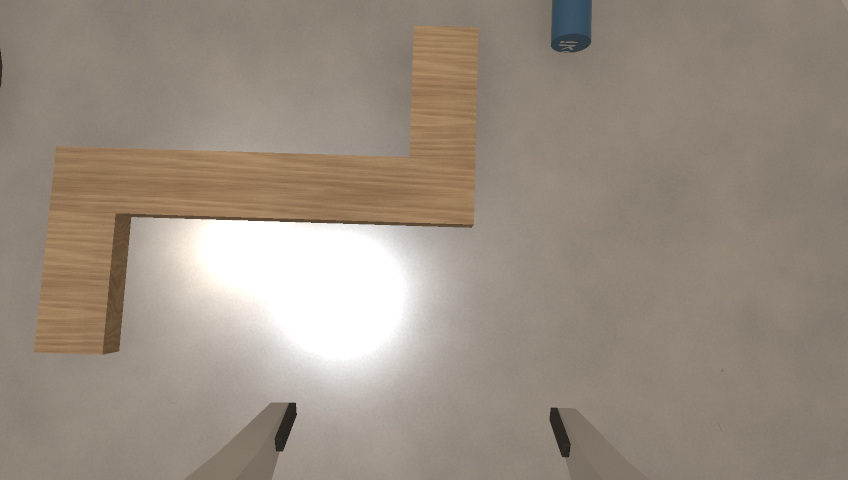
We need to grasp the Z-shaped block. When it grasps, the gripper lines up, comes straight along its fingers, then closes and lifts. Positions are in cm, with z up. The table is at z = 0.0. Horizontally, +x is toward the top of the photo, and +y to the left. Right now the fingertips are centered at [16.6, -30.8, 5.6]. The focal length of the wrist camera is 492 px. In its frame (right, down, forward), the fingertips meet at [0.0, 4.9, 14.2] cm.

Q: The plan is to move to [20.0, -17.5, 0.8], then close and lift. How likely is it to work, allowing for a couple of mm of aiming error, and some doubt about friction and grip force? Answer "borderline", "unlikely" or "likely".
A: likely
